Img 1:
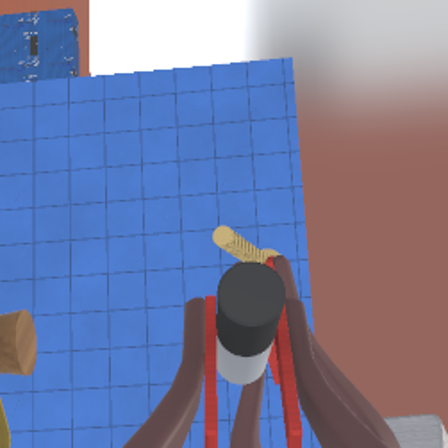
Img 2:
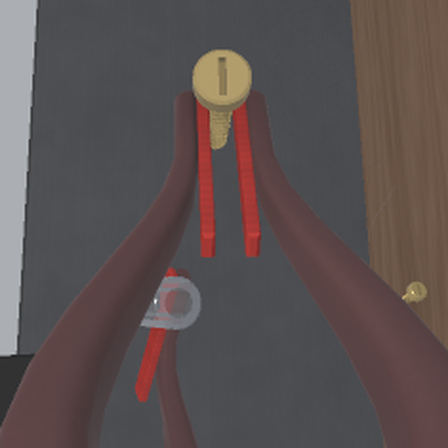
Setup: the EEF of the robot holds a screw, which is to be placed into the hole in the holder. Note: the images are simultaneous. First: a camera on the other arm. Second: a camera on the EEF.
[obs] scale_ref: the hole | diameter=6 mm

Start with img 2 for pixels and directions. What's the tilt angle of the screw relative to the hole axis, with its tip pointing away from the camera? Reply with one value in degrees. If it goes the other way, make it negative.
22
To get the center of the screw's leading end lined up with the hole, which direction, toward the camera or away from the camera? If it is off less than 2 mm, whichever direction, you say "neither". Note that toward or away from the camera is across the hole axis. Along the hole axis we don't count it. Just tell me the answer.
Toward
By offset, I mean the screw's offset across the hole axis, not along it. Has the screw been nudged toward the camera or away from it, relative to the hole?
Away from it
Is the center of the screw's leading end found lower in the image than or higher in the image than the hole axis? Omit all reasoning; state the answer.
Higher
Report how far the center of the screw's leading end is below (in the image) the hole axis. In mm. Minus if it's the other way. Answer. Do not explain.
-30.9
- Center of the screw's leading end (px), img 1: [221, 235]
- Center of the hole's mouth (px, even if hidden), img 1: [240, 359]
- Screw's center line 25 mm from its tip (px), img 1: [258, 260]
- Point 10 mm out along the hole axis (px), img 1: [238, 370]
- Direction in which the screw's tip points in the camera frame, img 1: [-0.39, -0.18, -0.90]
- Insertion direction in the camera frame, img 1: [0.00, -0.30, -0.95]
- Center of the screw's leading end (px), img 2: [214, 137]
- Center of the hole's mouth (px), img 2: [178, 302]
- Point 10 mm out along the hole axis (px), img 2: [198, 303]
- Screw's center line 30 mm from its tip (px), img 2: [221, 87]
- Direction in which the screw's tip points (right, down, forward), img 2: [-0.01, 0.33, 0.94]
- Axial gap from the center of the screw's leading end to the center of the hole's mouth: 11.5 mm
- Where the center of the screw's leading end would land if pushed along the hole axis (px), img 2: [191, 146]
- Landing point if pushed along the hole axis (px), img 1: [222, 214]
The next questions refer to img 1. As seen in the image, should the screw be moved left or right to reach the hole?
Right
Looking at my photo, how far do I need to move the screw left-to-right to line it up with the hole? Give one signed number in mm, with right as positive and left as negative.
+6.3 mm
